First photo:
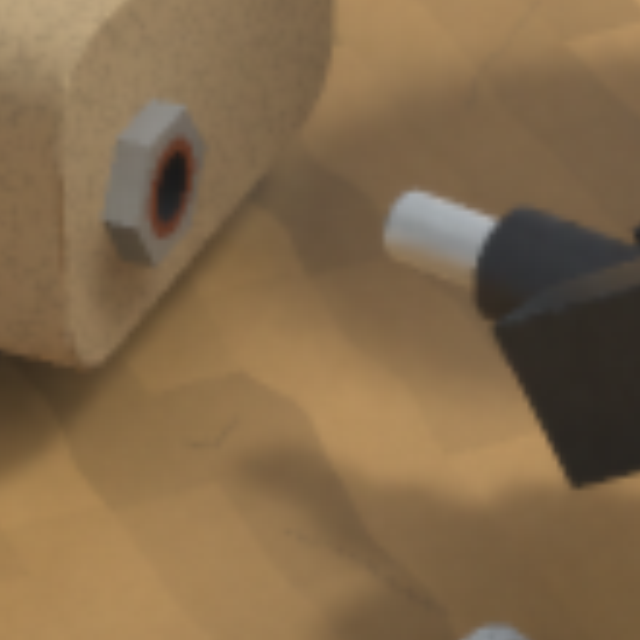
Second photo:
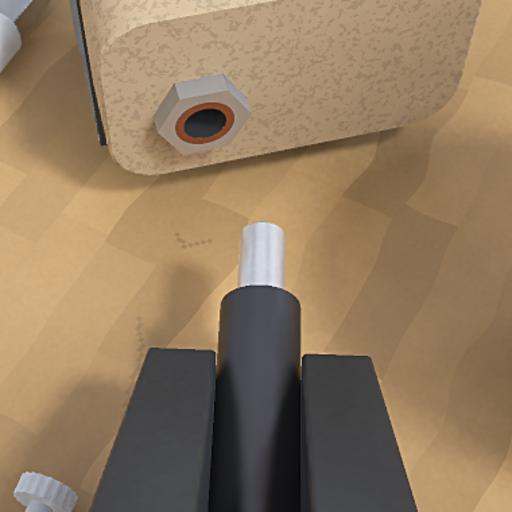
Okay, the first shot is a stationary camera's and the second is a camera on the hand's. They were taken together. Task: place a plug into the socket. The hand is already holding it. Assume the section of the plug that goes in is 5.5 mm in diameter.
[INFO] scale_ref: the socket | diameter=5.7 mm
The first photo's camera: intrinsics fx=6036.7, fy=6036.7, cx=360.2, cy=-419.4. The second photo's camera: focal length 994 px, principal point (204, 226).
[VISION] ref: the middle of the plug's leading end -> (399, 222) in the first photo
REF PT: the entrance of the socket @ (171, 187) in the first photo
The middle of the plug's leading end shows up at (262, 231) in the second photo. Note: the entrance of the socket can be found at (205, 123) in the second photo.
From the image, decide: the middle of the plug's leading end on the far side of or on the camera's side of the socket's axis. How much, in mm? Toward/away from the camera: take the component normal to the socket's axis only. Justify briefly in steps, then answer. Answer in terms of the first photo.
The first photo: tip at (399, 222), socket at (171, 187)
The second photo: tip at (262, 231), socket at (205, 123)
Let g be the gap along the axis, d the offset away from the first photo's camera, and s the offset downward in the first photo
s ≈ -1.0 mm
In the first photo it looks 17.5 mm out along the axis: 0.92 g + 0.38 d = 17.5
In the second photo it looks 2.8 mm across the axis (right is positive): 0.71 d - 0.7 s = 2.8
Solving: g = 17.8 mm, d = 3.0 mm
Final answer: Far side, 3.0 mm
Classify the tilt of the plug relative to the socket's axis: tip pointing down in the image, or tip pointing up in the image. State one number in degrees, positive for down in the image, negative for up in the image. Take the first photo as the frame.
-7
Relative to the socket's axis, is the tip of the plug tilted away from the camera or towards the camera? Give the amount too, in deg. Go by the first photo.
Away, 15 degrees
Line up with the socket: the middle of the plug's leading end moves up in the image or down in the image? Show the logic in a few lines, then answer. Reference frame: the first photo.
Tip at (399, 222), socket at (171, 187)
Gap along the axis ≈ 17.7 mm
Pushed straight in, it lands at (188, 176)
Its miss has a component of 13.7 px up in the image
Scale that way ≈ 13.1 px/mm
Offset = 13.7 / 13.1 = 1.0 mm
Final answer: Down
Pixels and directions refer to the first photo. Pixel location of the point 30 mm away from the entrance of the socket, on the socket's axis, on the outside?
(534, 265)
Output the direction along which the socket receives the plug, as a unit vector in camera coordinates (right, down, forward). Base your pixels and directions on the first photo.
[-0.92, -0.16, 0.37]
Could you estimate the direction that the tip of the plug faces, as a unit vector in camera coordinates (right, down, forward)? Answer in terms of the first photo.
[-0.76, -0.23, 0.61]
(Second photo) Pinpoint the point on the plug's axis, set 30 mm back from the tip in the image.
(255, 463)
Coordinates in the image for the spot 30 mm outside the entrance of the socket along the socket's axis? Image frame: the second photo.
(265, 318)
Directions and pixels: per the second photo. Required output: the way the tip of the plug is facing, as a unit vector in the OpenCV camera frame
[0.06, -0.79, 0.61]
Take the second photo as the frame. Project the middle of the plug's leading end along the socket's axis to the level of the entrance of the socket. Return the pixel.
(227, 123)
